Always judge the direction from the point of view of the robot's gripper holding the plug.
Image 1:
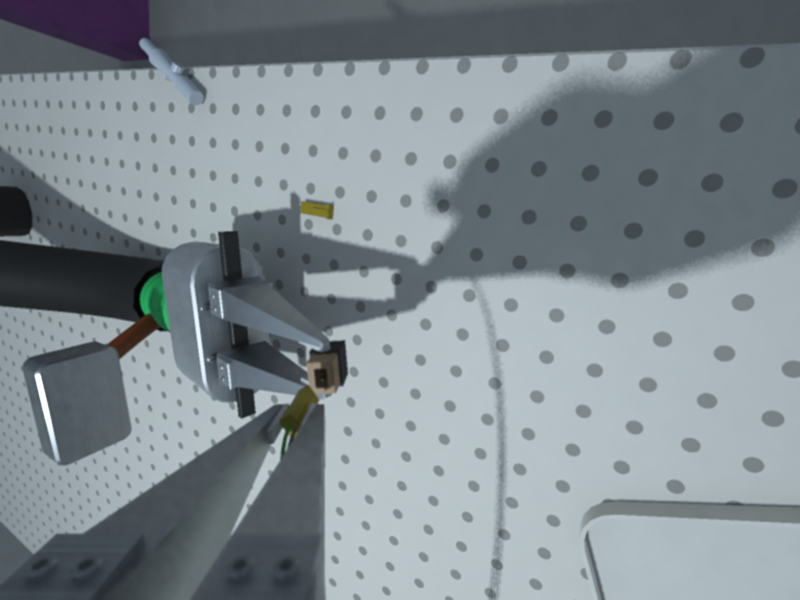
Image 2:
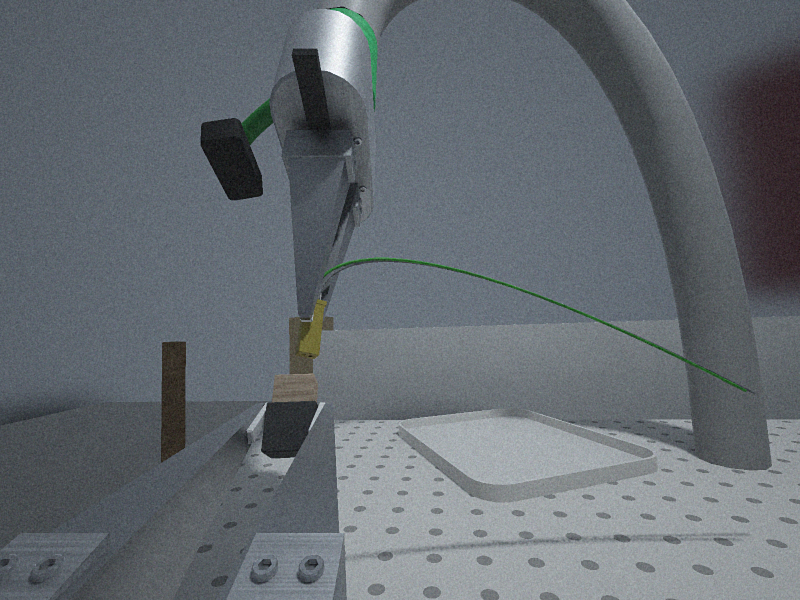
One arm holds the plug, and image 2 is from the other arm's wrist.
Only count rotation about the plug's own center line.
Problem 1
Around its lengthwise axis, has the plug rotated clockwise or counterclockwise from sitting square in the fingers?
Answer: counterclockwise
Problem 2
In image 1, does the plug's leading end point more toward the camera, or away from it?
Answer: away
